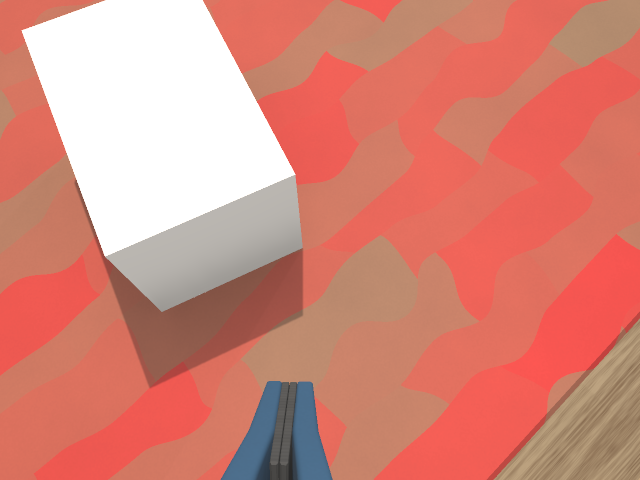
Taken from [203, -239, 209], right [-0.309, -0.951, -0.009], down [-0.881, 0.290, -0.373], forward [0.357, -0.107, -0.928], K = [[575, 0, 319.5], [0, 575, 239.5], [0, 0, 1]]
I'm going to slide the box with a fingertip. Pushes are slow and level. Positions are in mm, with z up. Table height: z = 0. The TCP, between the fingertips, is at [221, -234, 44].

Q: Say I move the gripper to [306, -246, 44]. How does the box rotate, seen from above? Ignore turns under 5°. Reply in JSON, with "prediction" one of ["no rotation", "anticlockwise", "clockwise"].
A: {"prediction": "anticlockwise"}

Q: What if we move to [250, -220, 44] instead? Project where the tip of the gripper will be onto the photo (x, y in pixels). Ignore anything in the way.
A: [212, 327]
